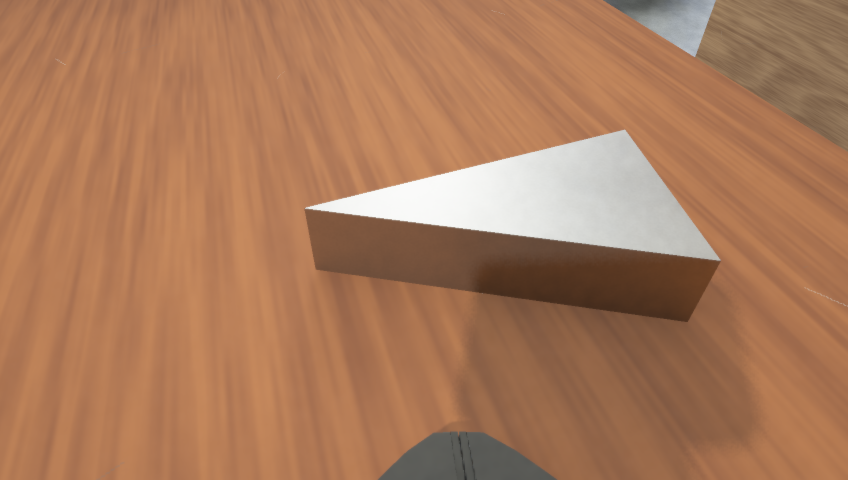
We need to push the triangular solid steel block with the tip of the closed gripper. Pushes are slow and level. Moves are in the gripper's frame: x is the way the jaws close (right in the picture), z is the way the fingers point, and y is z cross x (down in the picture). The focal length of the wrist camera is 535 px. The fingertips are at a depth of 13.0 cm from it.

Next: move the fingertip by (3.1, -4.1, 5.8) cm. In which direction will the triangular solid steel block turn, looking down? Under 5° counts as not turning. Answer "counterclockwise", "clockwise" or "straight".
straight

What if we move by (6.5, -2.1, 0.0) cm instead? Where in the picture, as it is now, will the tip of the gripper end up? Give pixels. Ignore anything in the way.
(730, 352)
